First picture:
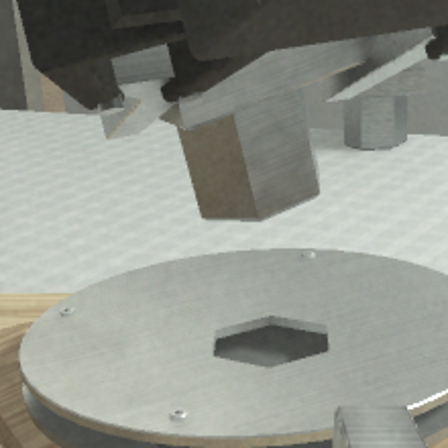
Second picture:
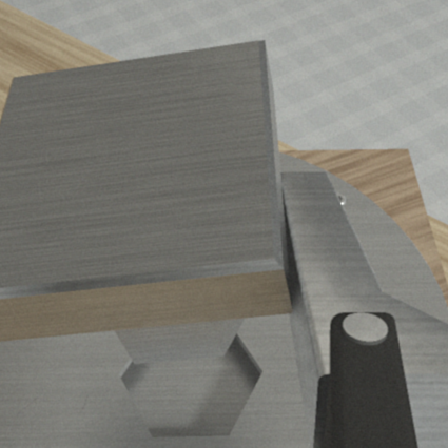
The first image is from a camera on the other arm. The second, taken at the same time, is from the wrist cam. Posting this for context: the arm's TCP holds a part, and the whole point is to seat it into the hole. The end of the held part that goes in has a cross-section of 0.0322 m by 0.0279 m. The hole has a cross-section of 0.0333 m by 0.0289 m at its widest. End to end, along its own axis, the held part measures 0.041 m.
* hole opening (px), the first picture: [270, 340]
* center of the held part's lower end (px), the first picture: [262, 197]
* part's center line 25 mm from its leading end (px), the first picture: [237, 96]
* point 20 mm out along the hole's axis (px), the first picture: [265, 265]
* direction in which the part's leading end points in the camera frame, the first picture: [0.25, 0.86, 0.46]
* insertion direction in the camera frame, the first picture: [0.08, 0.92, 0.40]
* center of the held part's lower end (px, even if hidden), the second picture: [182, 293]
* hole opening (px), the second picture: [191, 372]
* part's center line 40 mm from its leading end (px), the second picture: [123, 157]
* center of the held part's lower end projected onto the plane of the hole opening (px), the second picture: [188, 379]
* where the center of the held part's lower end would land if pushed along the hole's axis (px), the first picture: [270, 342]
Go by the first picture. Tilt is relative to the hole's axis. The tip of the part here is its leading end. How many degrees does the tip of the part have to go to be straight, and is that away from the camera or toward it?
5°, toward the camera
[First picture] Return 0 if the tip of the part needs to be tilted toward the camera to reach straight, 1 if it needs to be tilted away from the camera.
0
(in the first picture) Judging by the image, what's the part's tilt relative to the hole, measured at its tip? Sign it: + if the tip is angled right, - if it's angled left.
10°
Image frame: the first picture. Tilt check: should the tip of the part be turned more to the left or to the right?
left
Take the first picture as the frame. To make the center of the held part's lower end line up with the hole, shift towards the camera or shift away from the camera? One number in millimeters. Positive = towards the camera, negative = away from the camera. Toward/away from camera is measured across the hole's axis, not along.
-1.6
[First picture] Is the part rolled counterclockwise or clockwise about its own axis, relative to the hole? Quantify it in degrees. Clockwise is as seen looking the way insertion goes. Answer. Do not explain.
clockwise, 1°
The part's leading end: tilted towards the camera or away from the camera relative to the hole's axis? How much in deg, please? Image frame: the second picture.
towards, 1°
